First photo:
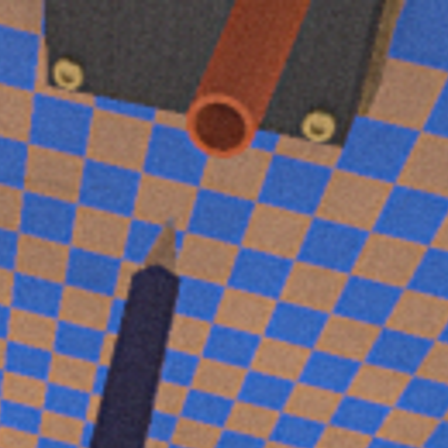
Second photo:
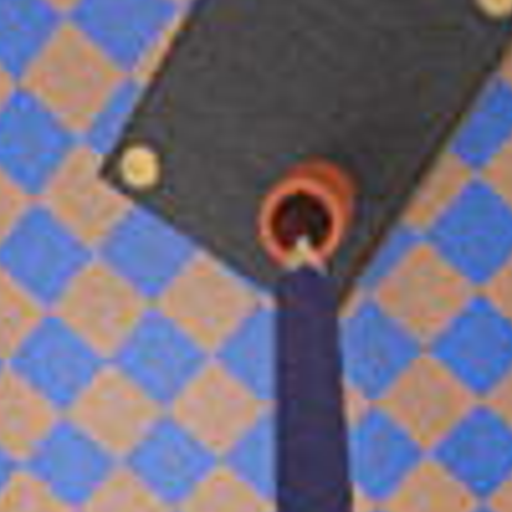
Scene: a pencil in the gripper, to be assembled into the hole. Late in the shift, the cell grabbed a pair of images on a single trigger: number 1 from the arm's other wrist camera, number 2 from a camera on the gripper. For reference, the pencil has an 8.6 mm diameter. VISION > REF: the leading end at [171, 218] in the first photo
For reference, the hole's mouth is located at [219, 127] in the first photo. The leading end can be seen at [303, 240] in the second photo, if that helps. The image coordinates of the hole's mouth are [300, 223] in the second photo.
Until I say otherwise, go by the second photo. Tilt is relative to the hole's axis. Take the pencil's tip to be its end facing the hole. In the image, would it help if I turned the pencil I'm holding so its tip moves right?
Yes
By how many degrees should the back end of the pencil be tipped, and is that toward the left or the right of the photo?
5°, toward the left.
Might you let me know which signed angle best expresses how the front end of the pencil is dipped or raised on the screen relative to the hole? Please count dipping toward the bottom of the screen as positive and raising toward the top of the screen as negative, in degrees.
-15°
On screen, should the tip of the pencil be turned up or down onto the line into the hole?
down
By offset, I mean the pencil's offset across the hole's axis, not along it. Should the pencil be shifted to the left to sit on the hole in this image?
Yes
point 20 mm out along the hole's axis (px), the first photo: [180, 219]
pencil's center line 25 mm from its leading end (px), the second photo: [306, 319]
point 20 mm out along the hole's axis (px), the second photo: [289, 239]
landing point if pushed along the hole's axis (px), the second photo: [314, 223]
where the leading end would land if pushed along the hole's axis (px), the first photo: [214, 117]
